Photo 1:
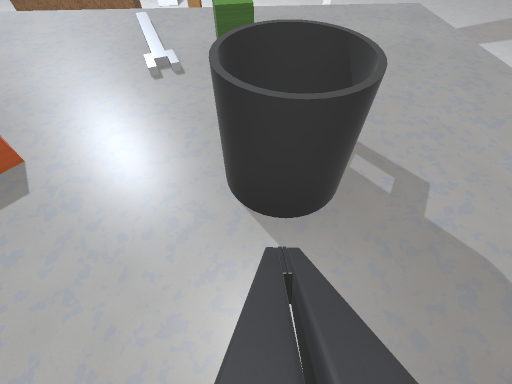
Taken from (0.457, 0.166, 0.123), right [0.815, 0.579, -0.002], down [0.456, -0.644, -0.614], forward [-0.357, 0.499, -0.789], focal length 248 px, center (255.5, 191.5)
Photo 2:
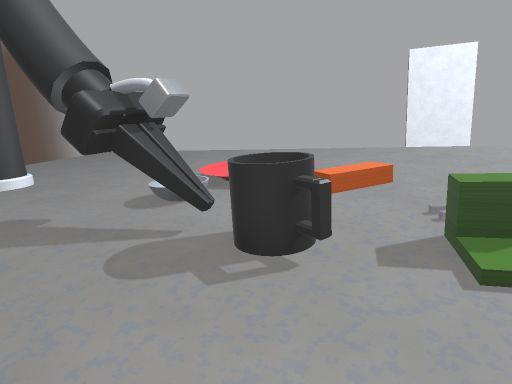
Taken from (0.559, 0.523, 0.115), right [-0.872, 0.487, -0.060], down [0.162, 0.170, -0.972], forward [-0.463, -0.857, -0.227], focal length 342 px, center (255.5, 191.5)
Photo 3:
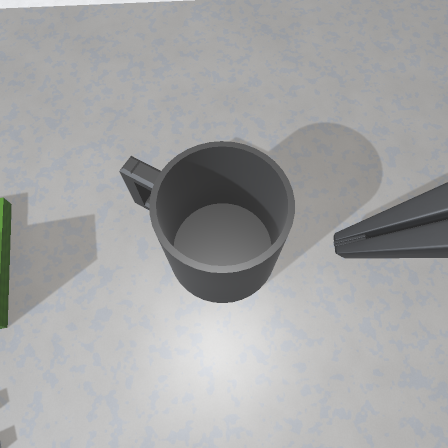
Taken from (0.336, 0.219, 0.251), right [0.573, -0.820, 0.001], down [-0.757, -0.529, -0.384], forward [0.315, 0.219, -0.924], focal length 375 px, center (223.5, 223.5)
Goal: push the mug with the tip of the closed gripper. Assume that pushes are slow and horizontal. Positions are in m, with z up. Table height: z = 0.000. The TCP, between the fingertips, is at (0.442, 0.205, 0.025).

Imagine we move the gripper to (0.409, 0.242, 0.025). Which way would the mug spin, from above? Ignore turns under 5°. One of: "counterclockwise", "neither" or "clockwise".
clockwise
